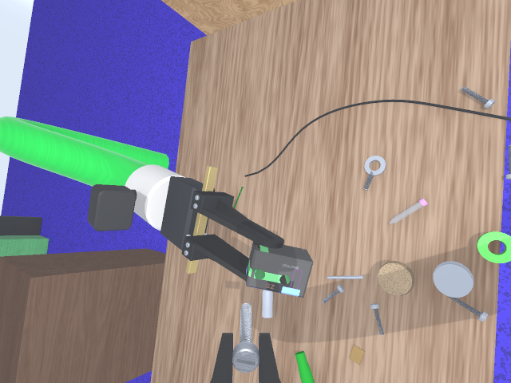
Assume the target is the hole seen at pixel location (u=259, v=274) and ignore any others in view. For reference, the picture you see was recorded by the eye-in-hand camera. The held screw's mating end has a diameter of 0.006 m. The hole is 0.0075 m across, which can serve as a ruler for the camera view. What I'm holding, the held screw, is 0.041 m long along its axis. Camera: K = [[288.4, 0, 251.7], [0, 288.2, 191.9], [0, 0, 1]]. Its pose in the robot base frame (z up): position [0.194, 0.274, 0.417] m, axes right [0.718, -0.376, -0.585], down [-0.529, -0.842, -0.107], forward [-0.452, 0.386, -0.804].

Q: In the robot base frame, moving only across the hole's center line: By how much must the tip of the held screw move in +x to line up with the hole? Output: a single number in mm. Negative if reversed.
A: +6.4
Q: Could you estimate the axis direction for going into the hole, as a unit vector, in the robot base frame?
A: [-0.37, 0.53, -0.77]
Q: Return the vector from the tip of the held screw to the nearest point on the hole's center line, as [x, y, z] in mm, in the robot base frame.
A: [6.4, -3.7, -5.7]
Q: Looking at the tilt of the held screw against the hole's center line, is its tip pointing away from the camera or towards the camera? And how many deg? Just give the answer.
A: 0°
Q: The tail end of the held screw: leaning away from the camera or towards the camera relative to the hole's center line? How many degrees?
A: 0°
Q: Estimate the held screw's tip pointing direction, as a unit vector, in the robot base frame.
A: [-0.37, 0.53, -0.77]
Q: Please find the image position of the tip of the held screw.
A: (246, 307)
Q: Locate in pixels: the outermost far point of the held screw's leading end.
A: (246, 312)
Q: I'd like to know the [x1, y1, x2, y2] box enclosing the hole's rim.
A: [254, 269, 265, 279]
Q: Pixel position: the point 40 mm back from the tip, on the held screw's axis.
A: (245, 360)
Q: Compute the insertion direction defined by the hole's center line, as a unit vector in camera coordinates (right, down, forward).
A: [-0.01, -0.17, 0.99]
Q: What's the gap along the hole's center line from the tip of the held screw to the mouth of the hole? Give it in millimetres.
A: 41.6 mm
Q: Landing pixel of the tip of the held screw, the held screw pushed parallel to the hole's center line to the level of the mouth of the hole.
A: (246, 274)
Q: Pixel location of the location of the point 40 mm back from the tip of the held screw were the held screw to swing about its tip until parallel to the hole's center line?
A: (245, 360)
